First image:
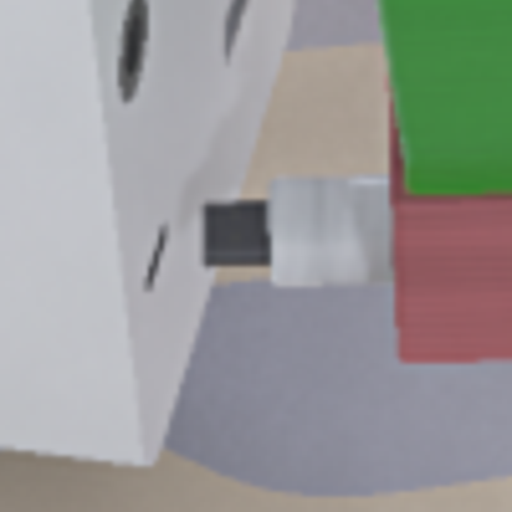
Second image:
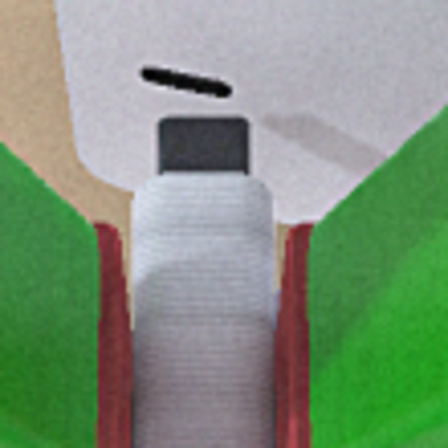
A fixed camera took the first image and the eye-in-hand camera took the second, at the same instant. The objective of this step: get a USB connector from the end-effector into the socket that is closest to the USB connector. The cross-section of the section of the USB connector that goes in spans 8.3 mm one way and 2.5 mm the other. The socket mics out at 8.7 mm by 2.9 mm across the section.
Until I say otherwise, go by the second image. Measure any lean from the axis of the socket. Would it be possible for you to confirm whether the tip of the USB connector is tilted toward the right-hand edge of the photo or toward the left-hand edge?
It is tilted toward the left-hand edge.
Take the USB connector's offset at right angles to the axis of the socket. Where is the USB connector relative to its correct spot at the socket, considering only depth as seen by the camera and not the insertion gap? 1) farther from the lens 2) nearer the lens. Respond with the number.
2
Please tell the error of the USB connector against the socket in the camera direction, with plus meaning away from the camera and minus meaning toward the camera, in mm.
-2 mm
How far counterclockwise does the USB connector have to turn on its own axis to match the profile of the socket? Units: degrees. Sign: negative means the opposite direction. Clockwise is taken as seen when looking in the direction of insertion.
0.0
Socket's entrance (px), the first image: [156, 257]
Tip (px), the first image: [203, 234]
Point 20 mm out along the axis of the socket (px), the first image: [347, 281]
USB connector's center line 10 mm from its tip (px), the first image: [300, 231]
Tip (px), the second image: [203, 121]
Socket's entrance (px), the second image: [186, 82]
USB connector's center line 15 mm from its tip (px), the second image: [203, 275]
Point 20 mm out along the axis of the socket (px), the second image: [134, 278]
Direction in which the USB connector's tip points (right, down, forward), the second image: [0.00, -0.96, 0.29]
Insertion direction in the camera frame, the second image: [0.22, -0.93, 0.29]
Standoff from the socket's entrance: 0.4 cm
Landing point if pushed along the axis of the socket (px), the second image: [214, 79]
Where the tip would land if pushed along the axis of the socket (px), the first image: [161, 229]
